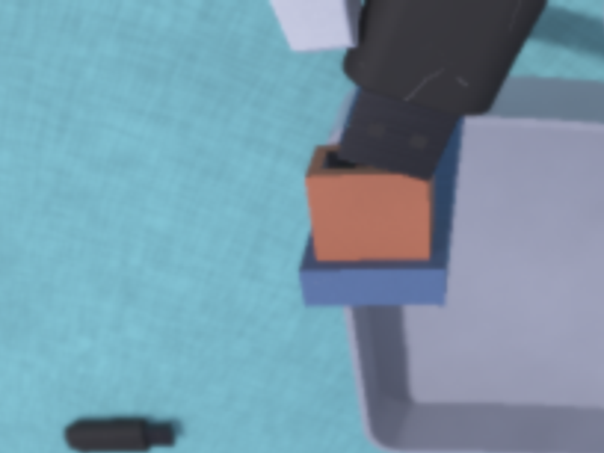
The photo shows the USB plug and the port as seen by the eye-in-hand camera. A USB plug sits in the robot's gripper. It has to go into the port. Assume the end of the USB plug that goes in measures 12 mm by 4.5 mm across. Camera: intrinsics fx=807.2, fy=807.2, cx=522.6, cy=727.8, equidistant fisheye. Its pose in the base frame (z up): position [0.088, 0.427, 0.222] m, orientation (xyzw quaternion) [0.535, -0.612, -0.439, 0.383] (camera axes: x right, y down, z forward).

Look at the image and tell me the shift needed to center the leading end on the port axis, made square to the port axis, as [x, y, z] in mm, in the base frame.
[0.7, 3.3, -9.1]

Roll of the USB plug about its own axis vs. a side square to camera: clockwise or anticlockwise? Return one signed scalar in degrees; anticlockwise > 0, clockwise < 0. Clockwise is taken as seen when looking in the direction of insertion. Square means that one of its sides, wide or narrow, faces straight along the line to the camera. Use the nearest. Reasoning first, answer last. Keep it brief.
Across its leading end, its midline runs from (338,150) to (430,174)
Square to the camera, that would run from (339,149) to (430,176)
So it's rolled about 4° anticlockwise
Final answer: 4

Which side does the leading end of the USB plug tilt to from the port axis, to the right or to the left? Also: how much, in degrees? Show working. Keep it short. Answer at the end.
Leading end at (385,162)
20 mm back along its center line: (440,31)
If it were straight, that would be at (378,22)
The difference has a component of 61.2 px to the right
At about 9.22 px/mm, that's 61.2 / 9.22 = 6.6 mm
Its back end leans asin(6.6 / 20) = 19° that way, so its leading end points to the left
Final answer: left, 19 degrees

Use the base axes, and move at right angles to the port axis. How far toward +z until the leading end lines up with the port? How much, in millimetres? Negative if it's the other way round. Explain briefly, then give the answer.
Move to the right ≈ -1.9 mm, along [-0.20, -0.97, -0.15]
Move further from the camera ≈ 9.5 mm, along [0.03, 0.15, -0.99]
z: -1.9 × -0.15 + 9.5 × -0.99 = -9.1 mm
Final answer: -9.1

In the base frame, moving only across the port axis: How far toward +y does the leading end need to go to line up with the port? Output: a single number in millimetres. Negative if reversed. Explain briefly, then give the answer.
Move to the right ≈ -1.9 mm, along [-0.20, -0.97, -0.15]
Move further from the camera ≈ 9.5 mm, along [0.03, 0.15, -0.99]
y: -1.9 × -0.97 + 9.5 × 0.15 = 3.3 mm
Final answer: 3.3

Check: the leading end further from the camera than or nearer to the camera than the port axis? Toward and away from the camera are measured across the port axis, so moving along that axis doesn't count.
nearer

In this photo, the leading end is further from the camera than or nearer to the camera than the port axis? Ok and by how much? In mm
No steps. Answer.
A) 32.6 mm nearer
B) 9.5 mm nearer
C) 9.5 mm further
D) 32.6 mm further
B

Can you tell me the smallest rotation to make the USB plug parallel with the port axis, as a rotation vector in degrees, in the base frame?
[0, 1, 20]
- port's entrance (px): (370,158)
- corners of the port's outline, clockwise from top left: (326,150), (418,148), (415,167), (320,169)
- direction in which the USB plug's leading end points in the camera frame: [-0.40, 0.28, 0.87]
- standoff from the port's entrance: 4.8 mm
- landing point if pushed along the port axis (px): (386,192)
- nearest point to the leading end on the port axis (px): (368,129)
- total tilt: 20 degrees
